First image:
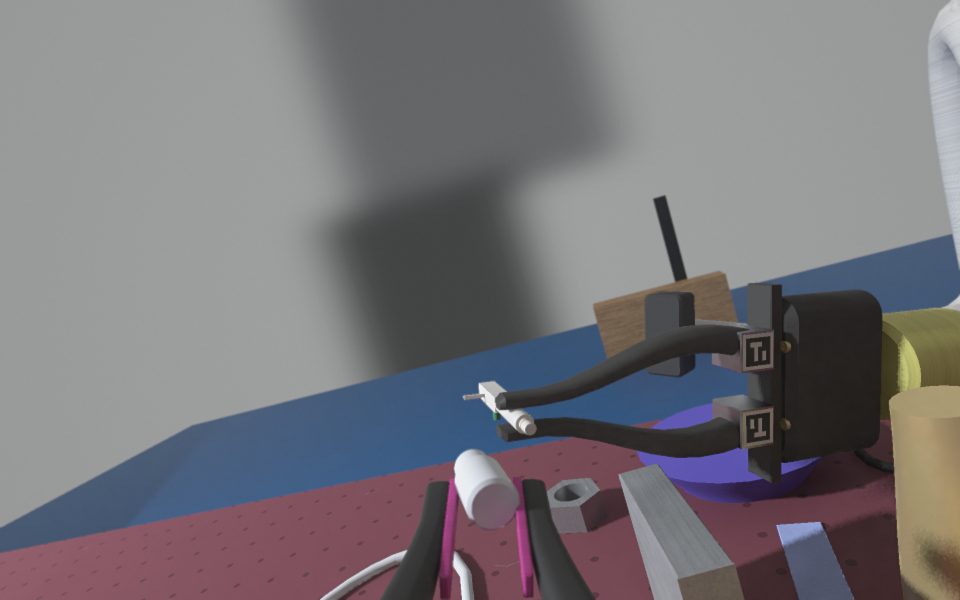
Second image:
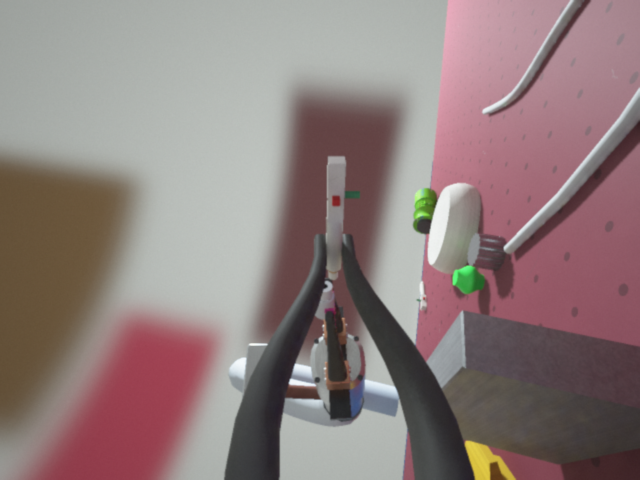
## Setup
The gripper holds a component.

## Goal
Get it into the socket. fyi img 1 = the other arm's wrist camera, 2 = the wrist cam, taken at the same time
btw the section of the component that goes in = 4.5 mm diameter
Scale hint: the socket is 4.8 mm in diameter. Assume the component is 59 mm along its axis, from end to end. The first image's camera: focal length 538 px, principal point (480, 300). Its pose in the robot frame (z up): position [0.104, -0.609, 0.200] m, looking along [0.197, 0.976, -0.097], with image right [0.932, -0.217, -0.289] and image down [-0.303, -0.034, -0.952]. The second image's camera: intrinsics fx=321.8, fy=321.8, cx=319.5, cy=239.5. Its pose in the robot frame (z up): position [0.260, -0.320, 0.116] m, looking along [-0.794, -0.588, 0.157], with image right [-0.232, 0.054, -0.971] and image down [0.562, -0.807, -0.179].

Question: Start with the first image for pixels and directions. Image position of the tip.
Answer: (530, 429)

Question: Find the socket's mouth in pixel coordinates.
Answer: (472, 466)

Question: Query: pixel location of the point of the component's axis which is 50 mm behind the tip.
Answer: (492, 394)

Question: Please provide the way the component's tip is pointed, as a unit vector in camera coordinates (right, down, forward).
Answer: [0.25, 0.08, -0.96]

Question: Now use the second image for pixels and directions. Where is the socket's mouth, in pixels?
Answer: (324, 286)

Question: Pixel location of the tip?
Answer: (333, 276)

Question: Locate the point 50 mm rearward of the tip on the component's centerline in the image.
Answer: (336, 181)

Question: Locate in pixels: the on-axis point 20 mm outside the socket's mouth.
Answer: (323, 261)

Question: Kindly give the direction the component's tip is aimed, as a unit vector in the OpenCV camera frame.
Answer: [0.00, 0.83, 0.56]

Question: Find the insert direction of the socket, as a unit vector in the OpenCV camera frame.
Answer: [0.01, 0.82, 0.58]

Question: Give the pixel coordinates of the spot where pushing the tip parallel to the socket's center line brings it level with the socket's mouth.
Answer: (332, 322)

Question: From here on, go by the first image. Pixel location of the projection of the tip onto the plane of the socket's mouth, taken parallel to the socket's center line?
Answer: (567, 466)

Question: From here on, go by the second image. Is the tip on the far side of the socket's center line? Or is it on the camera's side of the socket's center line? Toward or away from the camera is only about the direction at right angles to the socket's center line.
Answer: camera's side

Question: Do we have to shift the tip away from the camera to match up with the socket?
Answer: yes

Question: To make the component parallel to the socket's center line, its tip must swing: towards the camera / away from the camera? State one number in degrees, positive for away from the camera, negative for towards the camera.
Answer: 1

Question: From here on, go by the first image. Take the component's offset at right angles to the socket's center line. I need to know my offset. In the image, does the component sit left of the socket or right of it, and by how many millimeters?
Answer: Right of it, 29.0 mm

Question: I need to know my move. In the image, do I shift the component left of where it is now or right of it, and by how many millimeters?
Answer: Left of it, 29.0 mm
